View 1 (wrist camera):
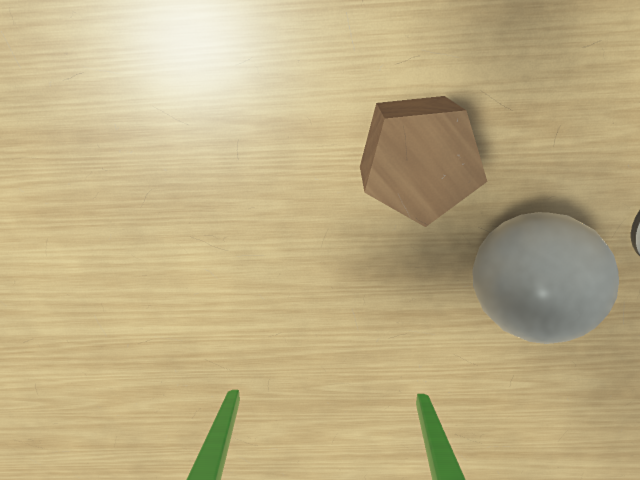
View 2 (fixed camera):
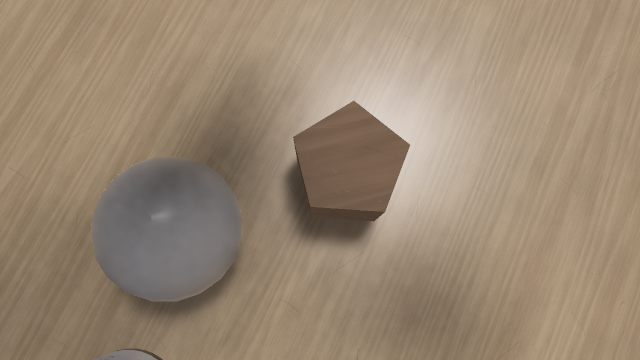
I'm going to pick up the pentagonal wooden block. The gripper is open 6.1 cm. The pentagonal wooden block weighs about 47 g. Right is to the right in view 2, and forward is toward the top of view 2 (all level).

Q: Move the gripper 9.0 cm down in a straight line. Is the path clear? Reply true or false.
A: true
